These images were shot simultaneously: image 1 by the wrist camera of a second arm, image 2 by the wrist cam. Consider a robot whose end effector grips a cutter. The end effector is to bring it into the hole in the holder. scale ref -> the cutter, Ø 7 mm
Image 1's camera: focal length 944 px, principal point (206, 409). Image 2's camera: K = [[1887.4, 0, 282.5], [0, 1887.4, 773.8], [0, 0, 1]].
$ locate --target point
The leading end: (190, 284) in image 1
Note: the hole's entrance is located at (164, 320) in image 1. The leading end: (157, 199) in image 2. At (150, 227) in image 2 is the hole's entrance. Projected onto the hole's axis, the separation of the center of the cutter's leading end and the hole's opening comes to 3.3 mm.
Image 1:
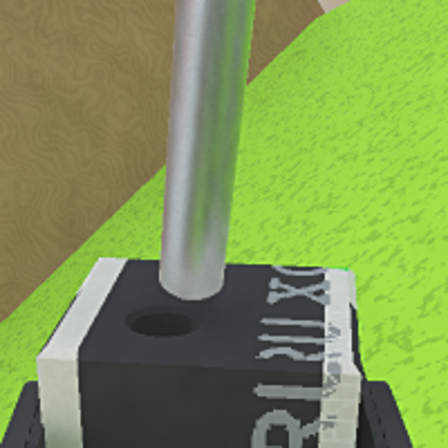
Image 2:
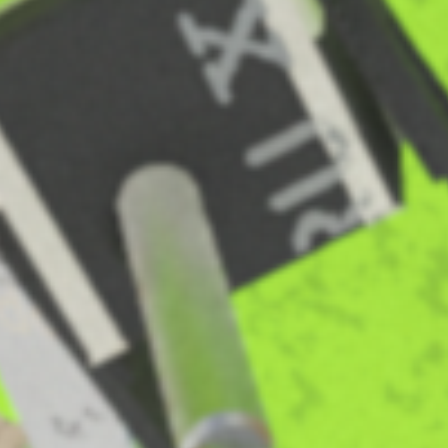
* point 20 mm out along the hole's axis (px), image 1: (161, 135)
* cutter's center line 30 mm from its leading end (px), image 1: (214, 9)
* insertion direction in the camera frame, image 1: [0.00, 0.88, 0.48]
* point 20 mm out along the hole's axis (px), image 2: (127, 303)
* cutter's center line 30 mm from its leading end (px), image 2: (207, 379)
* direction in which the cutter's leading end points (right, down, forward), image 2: [-0.18, -0.68, 0.71]
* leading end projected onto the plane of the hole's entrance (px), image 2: (161, 188)
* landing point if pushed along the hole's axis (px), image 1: (190, 312)
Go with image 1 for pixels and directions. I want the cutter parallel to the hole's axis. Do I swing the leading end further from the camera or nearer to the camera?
nearer
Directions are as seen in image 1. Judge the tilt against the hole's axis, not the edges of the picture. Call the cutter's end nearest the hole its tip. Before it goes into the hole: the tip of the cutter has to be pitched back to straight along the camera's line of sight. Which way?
Toward the lens
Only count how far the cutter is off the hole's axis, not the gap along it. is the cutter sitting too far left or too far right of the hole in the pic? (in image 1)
too far right
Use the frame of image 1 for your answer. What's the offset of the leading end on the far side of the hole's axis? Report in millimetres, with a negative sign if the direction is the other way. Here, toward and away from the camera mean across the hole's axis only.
2.2
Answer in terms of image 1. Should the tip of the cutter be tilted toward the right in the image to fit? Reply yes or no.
yes
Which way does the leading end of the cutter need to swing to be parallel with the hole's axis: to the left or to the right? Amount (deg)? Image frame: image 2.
right, 15°
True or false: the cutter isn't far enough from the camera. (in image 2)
True
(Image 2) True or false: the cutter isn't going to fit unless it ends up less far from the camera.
False
